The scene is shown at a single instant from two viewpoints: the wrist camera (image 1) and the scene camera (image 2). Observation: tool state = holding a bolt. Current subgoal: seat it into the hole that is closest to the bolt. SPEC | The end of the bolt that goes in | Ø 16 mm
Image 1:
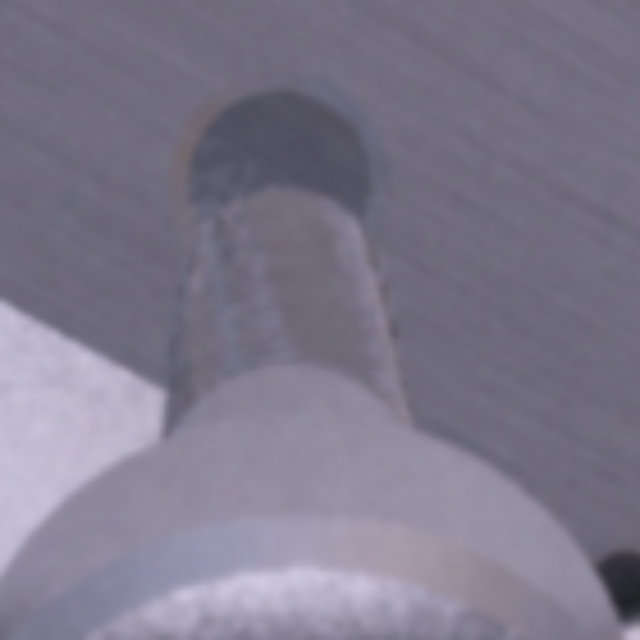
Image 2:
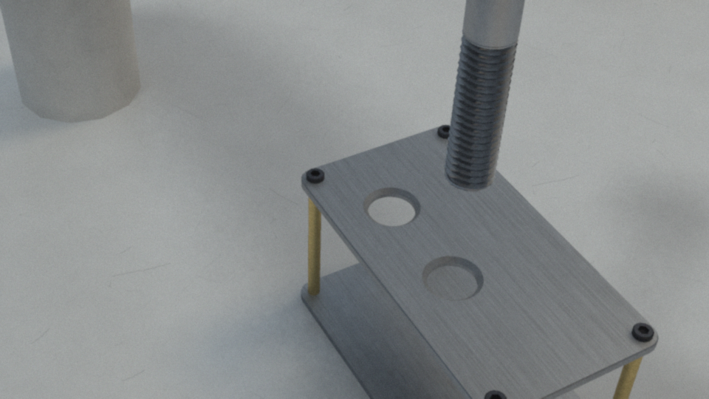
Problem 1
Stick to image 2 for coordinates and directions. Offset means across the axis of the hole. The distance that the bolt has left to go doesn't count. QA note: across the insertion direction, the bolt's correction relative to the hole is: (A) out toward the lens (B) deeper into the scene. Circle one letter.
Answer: A
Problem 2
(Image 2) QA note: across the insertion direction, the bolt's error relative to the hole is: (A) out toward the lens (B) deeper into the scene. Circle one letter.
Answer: B
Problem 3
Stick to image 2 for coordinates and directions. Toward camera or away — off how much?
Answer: 0.8 mm away from the camera.
